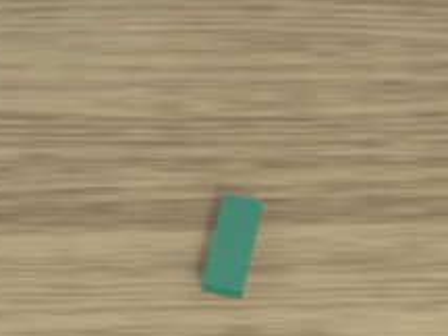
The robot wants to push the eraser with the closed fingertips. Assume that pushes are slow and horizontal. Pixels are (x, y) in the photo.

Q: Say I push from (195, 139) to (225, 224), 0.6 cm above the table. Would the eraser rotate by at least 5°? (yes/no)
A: yes
